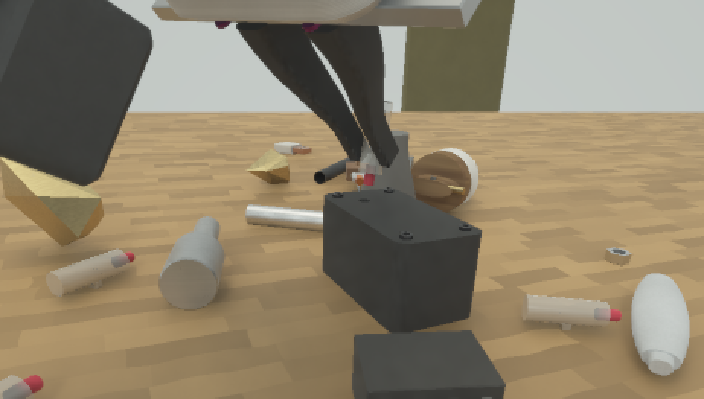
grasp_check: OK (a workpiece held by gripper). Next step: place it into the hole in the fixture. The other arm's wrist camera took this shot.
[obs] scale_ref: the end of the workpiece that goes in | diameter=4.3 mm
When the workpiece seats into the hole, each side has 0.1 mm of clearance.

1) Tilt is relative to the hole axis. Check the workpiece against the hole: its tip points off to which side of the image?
Left
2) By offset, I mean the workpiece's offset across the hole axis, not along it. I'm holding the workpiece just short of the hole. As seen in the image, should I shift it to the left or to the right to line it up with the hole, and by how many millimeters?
To the left, 1.3 mm
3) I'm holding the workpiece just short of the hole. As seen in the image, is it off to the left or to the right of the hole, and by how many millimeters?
To the right, 1.3 mm
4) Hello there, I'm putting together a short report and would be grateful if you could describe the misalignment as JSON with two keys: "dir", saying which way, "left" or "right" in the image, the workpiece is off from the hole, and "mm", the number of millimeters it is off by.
{"dir": "right", "mm": 1.3}
